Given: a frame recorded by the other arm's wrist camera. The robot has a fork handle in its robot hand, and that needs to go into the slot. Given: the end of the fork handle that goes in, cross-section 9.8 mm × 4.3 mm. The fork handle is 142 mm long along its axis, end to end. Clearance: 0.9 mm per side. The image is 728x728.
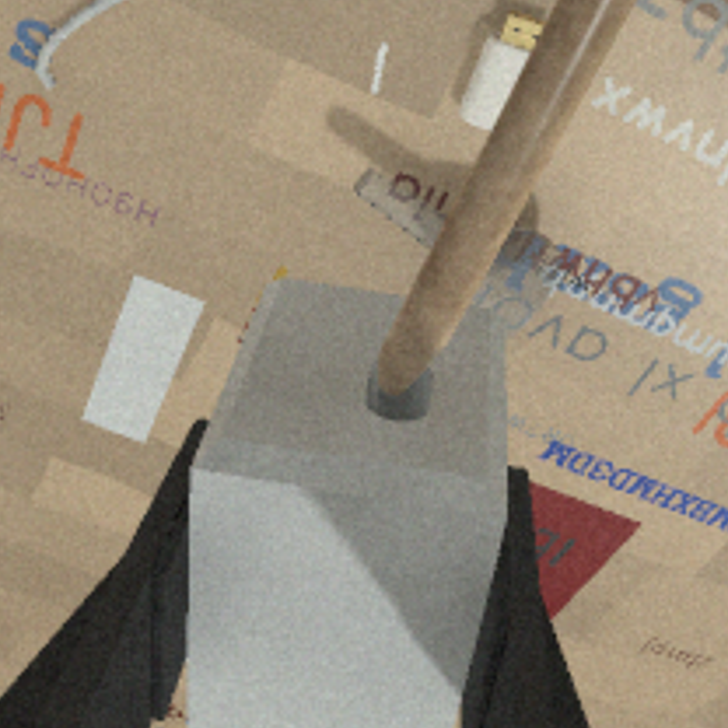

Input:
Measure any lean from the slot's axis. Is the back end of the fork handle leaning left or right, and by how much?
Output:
Right, 15°
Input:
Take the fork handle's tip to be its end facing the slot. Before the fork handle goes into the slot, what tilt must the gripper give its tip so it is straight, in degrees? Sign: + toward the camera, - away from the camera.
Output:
+10°
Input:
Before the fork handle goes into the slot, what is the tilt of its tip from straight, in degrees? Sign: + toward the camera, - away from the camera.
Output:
-10°
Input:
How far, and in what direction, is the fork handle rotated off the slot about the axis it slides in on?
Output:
20 degrees clockwise
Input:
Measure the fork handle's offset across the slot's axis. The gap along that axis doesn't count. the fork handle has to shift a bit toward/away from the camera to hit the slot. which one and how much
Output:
away, 2.5 mm
